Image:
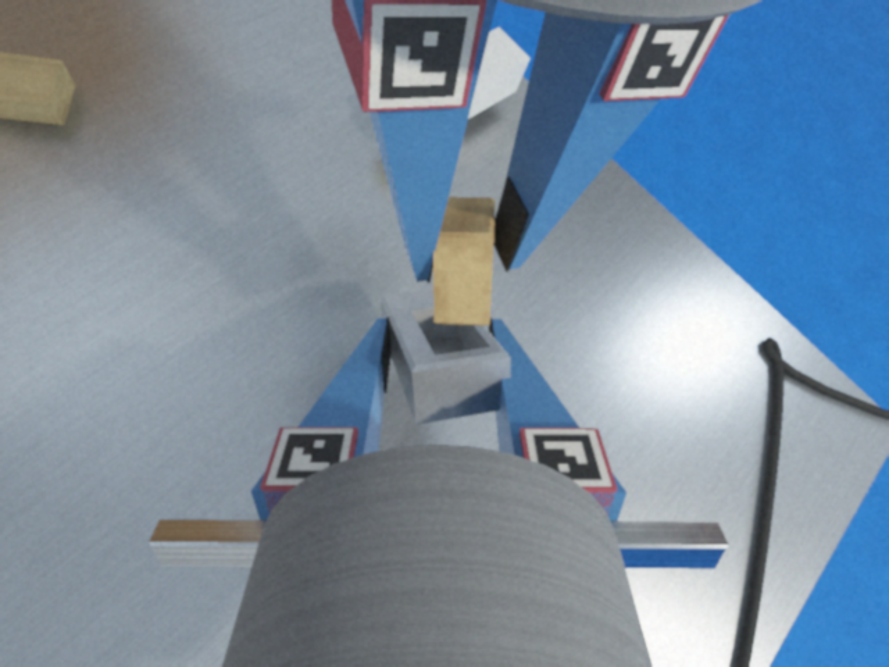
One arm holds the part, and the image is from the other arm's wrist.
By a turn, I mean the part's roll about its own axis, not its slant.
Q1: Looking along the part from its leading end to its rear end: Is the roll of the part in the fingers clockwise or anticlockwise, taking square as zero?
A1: Anticlockwise
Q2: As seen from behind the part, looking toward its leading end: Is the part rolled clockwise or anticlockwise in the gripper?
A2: Clockwise
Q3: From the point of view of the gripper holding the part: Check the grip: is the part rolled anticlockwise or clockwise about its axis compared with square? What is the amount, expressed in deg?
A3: 24° clockwise
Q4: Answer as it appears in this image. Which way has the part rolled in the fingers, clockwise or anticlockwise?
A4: Clockwise
